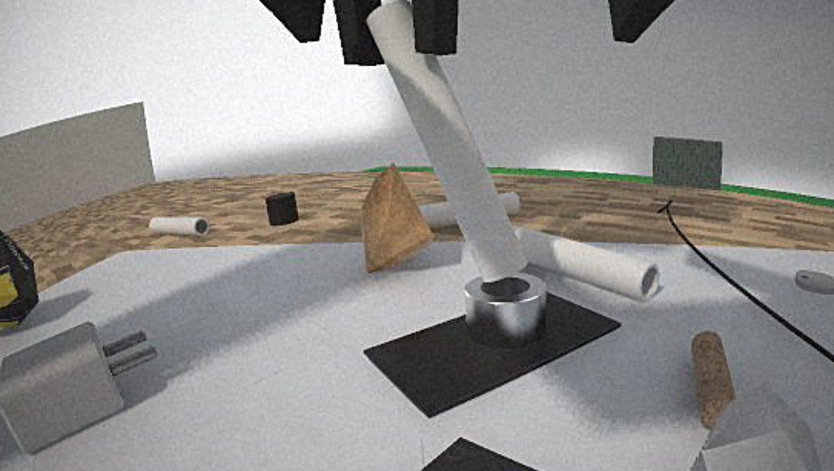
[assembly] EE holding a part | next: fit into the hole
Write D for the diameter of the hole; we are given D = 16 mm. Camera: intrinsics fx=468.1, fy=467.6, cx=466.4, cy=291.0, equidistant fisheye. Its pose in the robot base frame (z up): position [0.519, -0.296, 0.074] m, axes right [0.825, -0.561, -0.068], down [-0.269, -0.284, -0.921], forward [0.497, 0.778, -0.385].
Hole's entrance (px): (505,286)
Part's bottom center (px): (505,271)
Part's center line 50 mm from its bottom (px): (441,125)
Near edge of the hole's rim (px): (505,296)
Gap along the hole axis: 4.5 mm
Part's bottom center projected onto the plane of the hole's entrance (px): (506,284)
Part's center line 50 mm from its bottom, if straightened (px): (497,111)

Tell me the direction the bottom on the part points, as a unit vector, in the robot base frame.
[0.20, -0.31, -0.93]

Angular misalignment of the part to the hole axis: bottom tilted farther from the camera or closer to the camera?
Closer

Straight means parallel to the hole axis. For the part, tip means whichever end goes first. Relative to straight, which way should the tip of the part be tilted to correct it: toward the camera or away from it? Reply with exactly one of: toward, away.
away

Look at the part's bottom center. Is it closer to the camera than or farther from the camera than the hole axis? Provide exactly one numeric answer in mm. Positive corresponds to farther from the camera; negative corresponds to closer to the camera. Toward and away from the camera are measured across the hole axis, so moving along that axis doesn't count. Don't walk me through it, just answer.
1.1

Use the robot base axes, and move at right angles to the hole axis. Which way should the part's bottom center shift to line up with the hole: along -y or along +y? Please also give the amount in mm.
-y, 0.7 mm

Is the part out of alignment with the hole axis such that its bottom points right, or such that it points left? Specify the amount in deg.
Right, 20 deg

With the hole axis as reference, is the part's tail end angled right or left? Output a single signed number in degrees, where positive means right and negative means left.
-20
